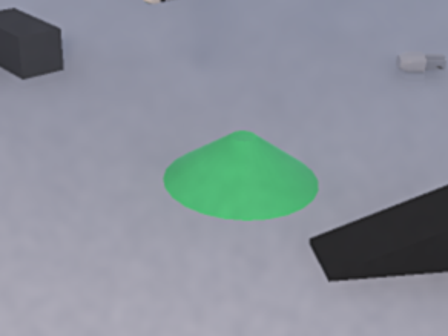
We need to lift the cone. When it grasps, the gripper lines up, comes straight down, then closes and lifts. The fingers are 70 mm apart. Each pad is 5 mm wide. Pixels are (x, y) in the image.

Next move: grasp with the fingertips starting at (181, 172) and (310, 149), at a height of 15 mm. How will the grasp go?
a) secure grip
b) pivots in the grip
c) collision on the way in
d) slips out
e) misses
d
